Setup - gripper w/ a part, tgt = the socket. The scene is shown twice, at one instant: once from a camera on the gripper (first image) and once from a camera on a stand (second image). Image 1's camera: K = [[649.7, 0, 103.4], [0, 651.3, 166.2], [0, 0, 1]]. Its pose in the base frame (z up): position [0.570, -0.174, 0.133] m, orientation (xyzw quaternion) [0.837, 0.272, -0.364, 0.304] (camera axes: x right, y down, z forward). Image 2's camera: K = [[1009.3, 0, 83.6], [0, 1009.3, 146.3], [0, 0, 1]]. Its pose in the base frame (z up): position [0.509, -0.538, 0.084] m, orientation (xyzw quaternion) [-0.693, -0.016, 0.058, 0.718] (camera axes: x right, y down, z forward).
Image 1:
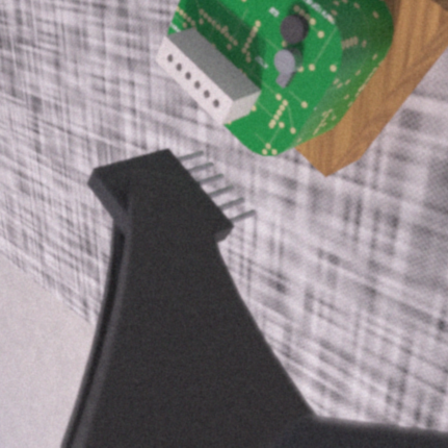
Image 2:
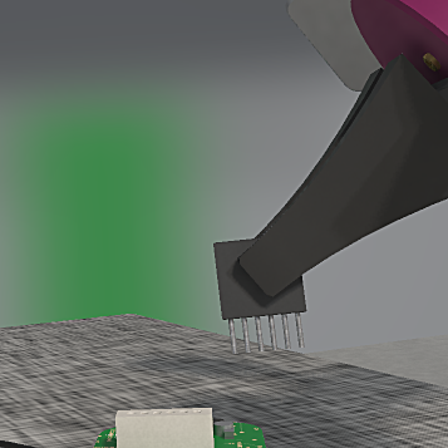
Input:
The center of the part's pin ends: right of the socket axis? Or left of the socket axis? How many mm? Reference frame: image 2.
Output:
28.3 mm right

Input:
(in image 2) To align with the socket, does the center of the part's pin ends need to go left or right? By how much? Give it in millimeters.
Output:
28.3 mm left

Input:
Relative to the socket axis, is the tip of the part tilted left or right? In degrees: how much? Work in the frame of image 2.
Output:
3.2° right

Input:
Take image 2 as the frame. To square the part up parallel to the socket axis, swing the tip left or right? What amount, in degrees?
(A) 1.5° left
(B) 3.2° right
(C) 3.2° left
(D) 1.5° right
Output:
C

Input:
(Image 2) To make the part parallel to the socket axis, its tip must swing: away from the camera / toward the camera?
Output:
away

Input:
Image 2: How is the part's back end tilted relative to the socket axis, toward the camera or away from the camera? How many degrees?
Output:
5.2° away

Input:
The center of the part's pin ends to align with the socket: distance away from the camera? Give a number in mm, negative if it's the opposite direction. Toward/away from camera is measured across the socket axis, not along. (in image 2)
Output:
0.3

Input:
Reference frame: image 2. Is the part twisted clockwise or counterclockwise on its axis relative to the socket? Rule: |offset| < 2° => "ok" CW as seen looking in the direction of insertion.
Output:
ok
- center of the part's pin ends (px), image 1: (227, 182)
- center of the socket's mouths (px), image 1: (192, 79)
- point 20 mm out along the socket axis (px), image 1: (130, 100)
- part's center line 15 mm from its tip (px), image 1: (176, 199)
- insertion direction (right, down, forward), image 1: [0.78, -0.31, 0.55]
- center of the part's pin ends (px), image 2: (268, 350)
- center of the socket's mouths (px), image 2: (163, 412)
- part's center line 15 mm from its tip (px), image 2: (261, 293)
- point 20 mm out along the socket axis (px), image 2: (159, 336)
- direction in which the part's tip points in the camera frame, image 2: [0.10, 0.99, -0.13]
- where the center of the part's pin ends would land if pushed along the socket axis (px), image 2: (271, 409)
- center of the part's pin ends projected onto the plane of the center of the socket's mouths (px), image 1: (272, 160)
